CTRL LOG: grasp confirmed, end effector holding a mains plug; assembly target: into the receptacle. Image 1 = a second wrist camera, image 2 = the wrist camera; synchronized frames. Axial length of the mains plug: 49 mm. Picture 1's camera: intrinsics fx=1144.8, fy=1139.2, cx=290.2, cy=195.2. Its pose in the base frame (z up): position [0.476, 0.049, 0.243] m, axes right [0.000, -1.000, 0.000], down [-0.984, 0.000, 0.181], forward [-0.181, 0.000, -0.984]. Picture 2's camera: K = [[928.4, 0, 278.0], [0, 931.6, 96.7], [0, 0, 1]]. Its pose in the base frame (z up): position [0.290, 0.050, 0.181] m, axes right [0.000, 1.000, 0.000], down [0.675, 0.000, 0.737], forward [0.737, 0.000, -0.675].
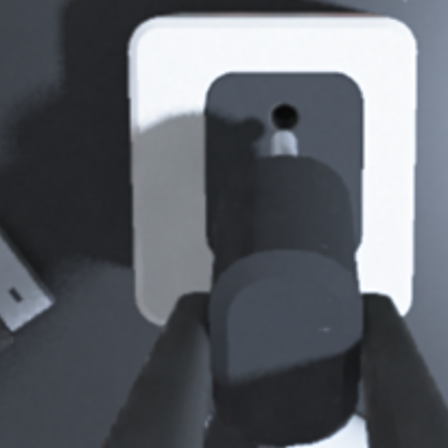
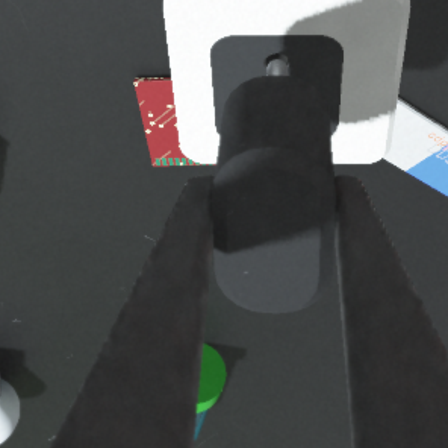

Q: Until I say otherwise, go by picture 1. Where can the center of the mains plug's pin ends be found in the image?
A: [283, 189]

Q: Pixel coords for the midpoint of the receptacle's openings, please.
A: [284, 169]

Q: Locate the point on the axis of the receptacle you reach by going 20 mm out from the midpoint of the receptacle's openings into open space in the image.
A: [283, 188]

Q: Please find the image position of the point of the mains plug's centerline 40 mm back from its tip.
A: [285, 325]

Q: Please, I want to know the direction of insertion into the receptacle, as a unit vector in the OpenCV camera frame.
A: [0.00, -0.18, 0.98]

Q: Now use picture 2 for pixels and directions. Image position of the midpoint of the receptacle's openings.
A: [276, 92]

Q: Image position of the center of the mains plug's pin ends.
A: [277, 106]

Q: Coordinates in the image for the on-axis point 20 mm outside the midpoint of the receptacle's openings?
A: [276, 162]

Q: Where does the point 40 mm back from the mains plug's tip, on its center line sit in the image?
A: [274, 212]

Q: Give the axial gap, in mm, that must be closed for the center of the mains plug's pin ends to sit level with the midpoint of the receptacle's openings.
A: 6.5 mm

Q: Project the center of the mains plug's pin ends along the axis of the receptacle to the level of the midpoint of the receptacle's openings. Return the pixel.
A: [277, 85]

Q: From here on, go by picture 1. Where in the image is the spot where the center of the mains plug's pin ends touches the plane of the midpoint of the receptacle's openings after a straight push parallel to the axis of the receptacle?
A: [283, 182]

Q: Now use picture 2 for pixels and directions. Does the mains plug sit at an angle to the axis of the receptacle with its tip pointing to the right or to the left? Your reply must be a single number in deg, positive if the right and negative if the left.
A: 1

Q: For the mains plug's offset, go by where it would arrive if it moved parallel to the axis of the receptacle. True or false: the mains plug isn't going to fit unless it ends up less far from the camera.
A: False

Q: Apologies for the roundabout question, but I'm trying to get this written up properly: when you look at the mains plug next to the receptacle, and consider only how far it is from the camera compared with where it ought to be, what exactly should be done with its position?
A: Move it farther from the camera

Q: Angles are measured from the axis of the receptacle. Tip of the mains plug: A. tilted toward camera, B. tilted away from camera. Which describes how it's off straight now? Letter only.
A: B

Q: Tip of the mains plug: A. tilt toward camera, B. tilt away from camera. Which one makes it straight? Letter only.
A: A
